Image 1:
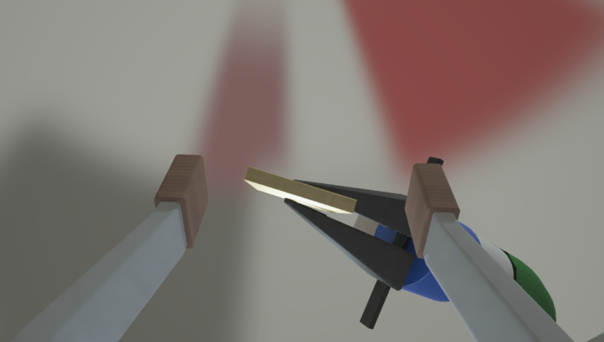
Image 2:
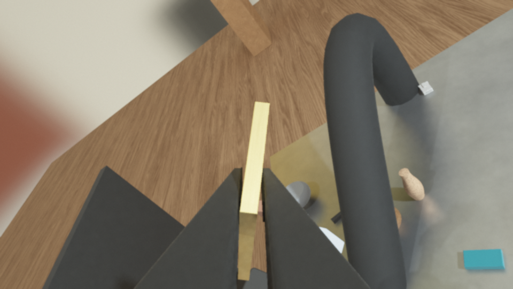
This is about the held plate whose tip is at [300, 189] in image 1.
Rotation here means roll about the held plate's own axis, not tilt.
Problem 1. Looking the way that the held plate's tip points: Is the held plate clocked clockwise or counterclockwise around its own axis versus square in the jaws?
Clockwise
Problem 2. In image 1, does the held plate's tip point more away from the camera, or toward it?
Toward
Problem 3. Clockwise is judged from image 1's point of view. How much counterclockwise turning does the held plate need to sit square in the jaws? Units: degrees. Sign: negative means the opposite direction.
-6.5
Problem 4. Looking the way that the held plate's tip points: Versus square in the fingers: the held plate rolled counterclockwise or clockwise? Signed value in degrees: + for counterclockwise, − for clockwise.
-6.5
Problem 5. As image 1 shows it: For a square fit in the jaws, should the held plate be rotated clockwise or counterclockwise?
Clockwise
